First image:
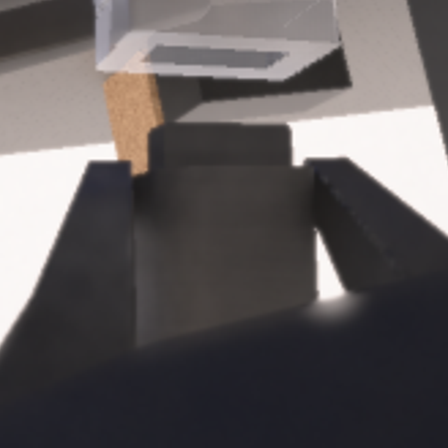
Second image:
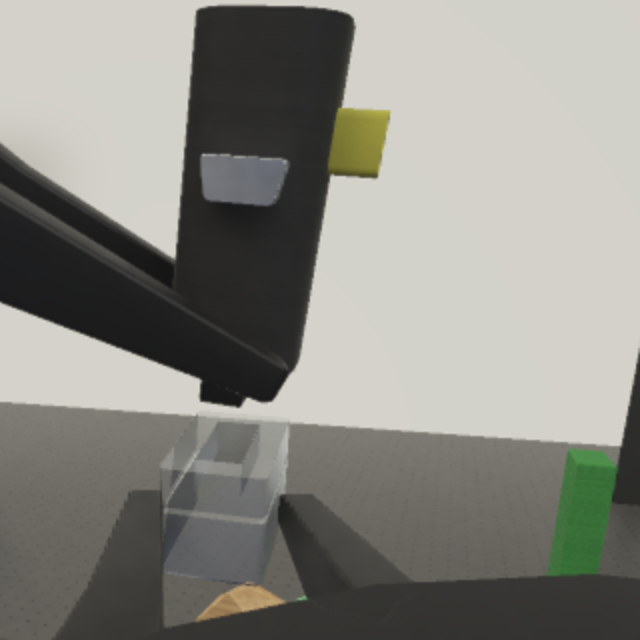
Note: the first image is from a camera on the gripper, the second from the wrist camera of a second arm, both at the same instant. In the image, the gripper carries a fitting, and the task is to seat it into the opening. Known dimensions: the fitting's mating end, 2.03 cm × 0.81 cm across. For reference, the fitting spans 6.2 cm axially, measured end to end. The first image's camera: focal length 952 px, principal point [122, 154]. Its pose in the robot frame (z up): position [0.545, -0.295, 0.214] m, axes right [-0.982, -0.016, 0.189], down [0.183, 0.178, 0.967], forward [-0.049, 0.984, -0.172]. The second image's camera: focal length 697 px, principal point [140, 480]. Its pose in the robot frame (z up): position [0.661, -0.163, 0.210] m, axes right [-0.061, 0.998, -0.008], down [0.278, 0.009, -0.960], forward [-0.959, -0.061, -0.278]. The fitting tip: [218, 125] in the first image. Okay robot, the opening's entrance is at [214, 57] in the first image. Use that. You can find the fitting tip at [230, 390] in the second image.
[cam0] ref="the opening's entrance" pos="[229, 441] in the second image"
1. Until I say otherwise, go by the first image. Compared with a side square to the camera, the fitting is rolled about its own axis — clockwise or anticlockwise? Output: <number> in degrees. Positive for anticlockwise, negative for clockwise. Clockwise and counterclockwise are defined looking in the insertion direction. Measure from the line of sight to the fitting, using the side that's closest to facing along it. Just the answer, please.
-22

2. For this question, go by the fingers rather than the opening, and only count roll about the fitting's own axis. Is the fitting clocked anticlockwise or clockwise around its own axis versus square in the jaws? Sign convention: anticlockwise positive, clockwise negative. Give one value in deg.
-16

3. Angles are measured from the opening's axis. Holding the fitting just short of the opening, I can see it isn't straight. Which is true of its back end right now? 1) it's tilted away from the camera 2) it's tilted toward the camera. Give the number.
1

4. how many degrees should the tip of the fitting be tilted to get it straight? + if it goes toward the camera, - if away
-5°

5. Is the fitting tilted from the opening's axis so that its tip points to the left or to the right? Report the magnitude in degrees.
Right, 1°

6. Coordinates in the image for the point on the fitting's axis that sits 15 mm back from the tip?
[222, 224]

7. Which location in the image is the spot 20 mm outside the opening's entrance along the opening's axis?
[220, 185]

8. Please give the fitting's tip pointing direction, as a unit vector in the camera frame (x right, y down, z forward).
[-0.02, -1.00, 0.10]

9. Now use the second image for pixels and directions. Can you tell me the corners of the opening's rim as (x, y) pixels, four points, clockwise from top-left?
[218, 421], [260, 424], [241, 464], [194, 459]

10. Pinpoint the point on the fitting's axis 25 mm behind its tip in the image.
[246, 259]

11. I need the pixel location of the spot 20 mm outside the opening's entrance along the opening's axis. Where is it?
[231, 344]

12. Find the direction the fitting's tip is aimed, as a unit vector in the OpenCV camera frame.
[-0.06, 0.90, 0.43]

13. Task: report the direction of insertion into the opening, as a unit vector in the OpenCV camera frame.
[0.03, 0.90, 0.43]

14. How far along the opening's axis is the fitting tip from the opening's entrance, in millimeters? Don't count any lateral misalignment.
11 mm

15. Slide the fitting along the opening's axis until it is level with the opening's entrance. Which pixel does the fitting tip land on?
[229, 440]

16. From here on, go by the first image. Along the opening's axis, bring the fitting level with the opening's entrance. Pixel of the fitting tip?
[215, 57]

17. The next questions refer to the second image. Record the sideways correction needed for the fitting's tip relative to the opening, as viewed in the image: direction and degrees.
Right, 5°

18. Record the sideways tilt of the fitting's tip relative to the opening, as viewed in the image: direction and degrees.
Left, 5°
